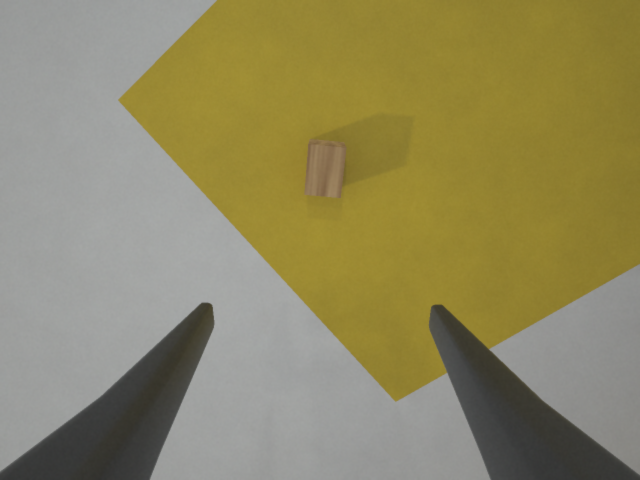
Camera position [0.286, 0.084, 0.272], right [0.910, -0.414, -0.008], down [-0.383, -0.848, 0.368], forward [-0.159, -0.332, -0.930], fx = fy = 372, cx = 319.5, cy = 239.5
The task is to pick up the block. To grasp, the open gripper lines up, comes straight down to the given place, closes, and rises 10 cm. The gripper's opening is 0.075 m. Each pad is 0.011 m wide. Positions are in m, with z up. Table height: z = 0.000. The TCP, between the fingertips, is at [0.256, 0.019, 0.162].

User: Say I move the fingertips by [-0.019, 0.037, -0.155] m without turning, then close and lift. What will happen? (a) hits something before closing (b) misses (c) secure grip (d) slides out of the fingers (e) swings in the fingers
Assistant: a
